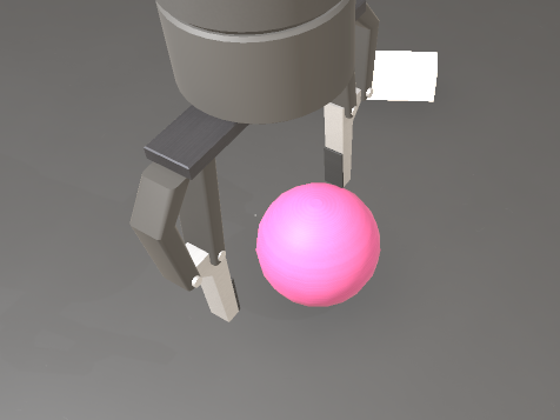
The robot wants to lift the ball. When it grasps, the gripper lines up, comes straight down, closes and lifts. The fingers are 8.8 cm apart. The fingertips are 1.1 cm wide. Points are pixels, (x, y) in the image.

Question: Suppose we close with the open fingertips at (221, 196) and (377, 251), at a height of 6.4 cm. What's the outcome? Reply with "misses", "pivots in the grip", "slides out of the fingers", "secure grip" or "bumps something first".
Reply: slides out of the fingers
